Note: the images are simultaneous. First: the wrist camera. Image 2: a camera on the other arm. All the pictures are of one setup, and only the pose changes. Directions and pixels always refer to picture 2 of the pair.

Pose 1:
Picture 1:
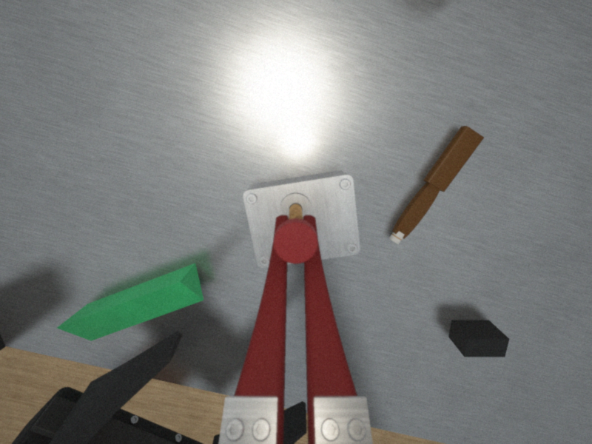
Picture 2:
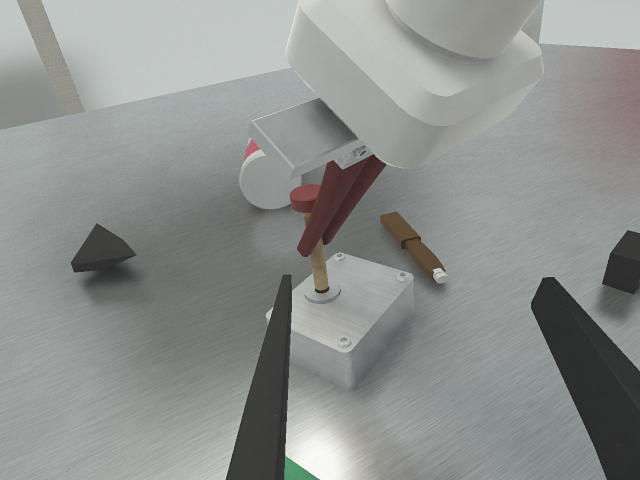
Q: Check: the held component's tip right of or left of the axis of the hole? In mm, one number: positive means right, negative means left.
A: 0.0

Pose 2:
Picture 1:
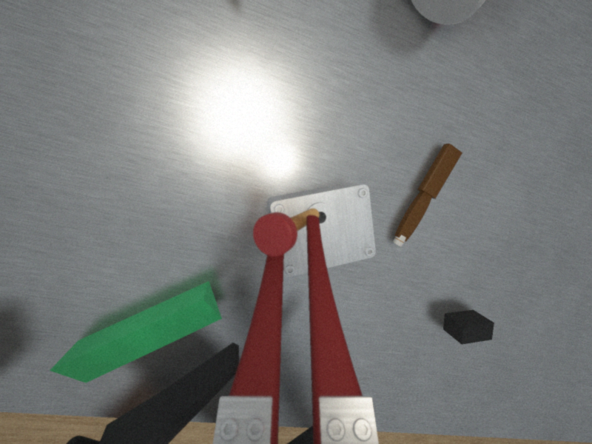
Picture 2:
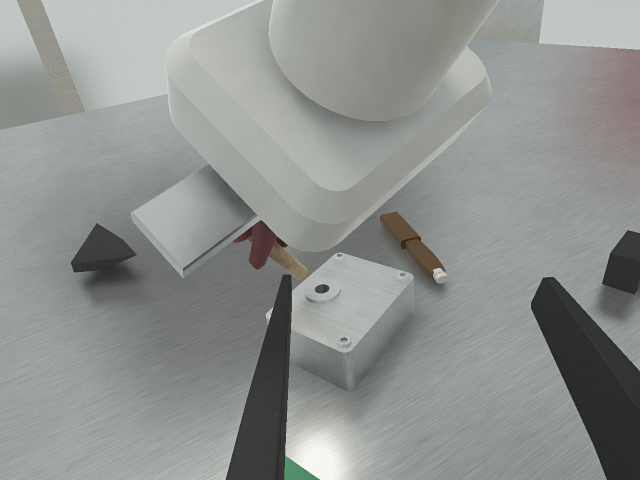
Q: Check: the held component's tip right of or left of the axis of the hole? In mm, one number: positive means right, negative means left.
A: -9.8

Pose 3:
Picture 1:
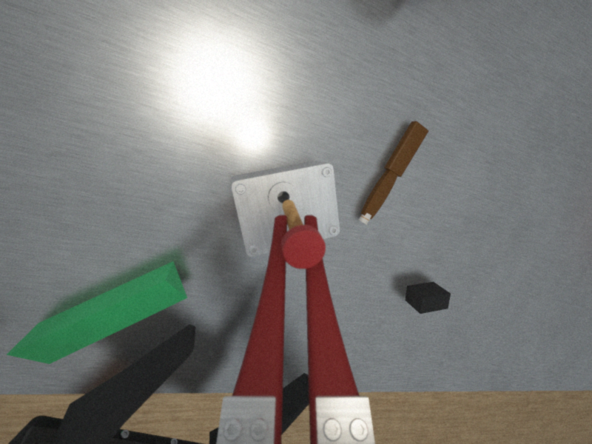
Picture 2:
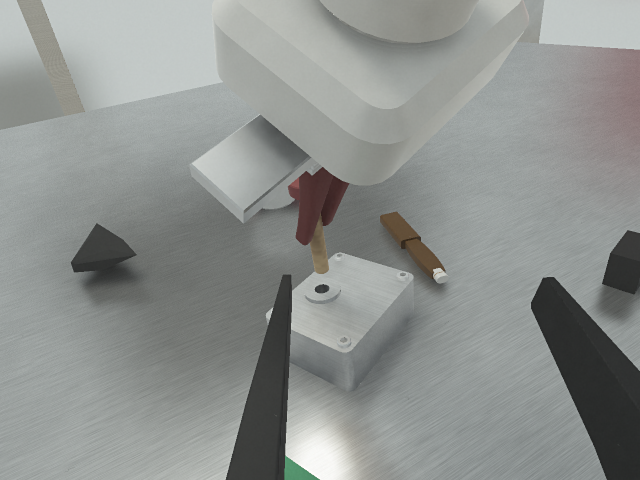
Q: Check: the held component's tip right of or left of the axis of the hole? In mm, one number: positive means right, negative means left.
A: 1.4

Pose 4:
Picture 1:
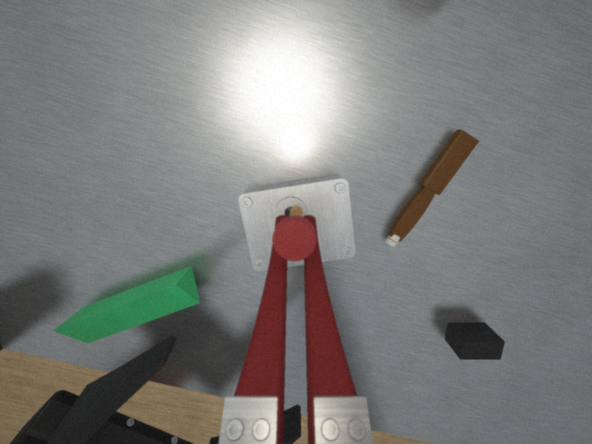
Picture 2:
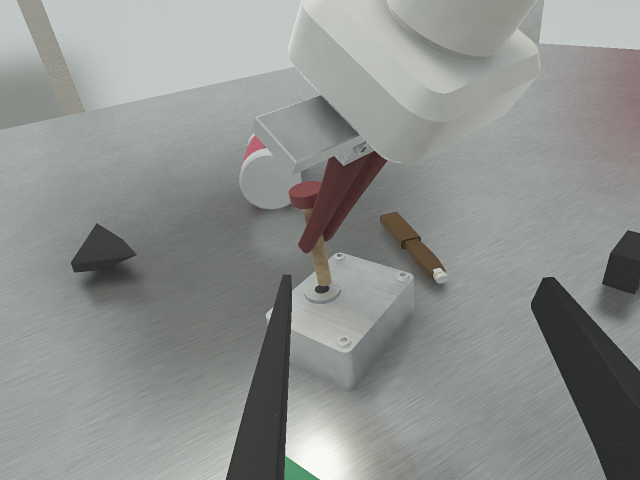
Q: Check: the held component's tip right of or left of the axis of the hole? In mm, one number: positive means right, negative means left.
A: 2.0

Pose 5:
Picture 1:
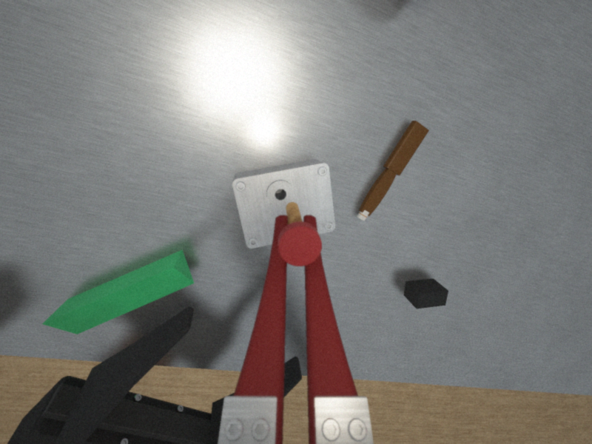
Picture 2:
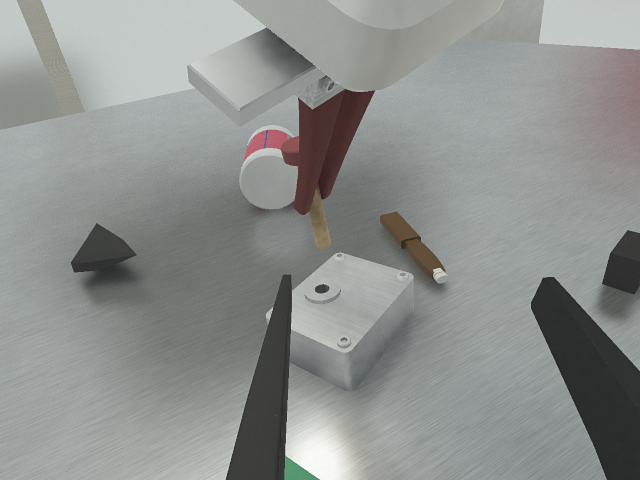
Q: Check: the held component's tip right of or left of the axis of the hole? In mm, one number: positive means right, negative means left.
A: 4.1

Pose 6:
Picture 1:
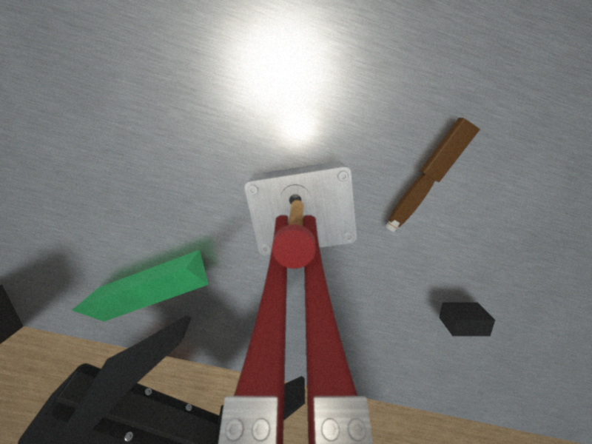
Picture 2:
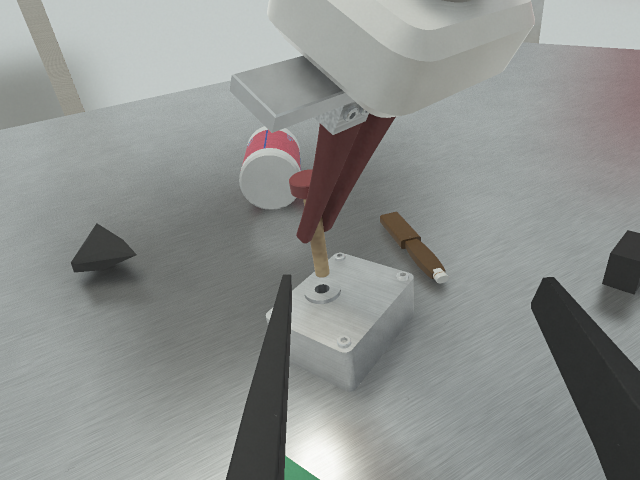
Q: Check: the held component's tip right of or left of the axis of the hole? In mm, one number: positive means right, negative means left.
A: 1.5
